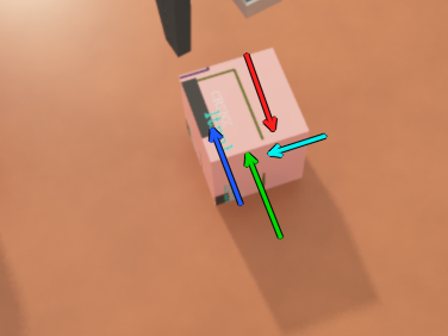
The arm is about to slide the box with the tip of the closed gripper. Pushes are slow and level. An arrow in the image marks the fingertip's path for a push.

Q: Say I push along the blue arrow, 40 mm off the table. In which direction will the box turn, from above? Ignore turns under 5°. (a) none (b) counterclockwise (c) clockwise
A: c
